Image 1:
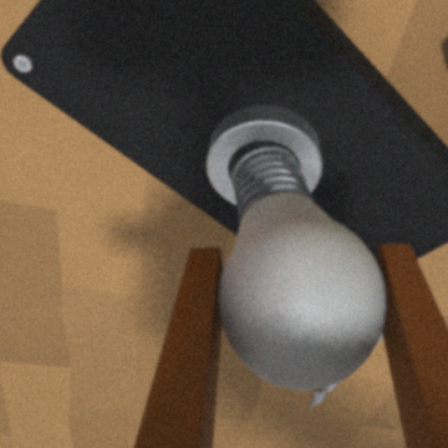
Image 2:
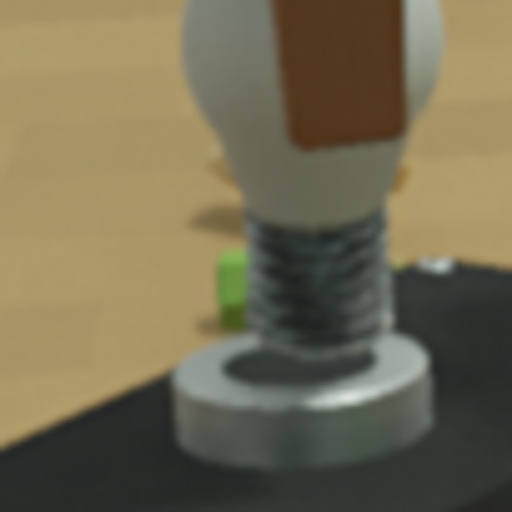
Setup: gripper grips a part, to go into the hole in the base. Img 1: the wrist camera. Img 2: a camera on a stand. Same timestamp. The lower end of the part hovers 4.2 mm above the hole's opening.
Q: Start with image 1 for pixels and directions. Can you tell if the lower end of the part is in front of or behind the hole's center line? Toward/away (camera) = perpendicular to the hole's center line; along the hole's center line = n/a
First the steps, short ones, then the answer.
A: Image 1: leading end at (265, 173), hole at (264, 170)
Image 2: leading end at (319, 326), hole at (299, 363)
Let g be the gap along the axis, d the offset away from image 1's camera, and s the offset to the right in image 1
s ≈ 0.3 mm
In image 1 it looks 0.7 mm out along the axis: 0.63 g + 0.77 d = 0.7
In image 2 it looks 4.0 mm out along the axis: 0.96 g - 0.04 d - 0.29 s = 4.0
Solving: g = 4.2 mm, d = -2.5 mm
Final answer: in front

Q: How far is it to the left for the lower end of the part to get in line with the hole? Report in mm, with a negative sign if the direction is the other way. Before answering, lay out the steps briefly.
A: Leading end at (265, 173), hole at (264, 170)
Gap along the axis ≈ 4.2 mm
Pushed straight in, it lands at (265, 162)
Its miss has a component of 1.3 px to the right
Scale that way ≈ 4.0 px/mm
Offset = 1.3 / 4.0 = 0.3 mm
Final answer: 0.3

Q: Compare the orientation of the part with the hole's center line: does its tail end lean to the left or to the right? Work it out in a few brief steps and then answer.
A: Leading end at (265, 173)
50 mm back along its center line: (323, 373)
If it were straight, that would be at (260, 380)
The difference has a component of 62.8 px to the right
At about 6.43 px/mm, that's 62.8 / 6.43 = 9.8 mm
Its tail end leans asin(9.8 / 50) = 11° that way, so its leading end points to the left
Final answer: right
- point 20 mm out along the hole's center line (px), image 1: (262, 228)
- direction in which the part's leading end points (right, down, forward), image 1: [-0.19, -0.56, 0.81]
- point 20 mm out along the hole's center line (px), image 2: (288, 194)
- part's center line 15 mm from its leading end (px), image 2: (316, 208)
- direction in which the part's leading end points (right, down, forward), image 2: [0.03, 0.93, 0.37]
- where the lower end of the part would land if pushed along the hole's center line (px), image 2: (322, 362)

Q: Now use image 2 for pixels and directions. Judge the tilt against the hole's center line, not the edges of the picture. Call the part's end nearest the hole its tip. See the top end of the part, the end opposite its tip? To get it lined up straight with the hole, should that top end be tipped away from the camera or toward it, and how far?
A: Away from the camera, 11 degrees.
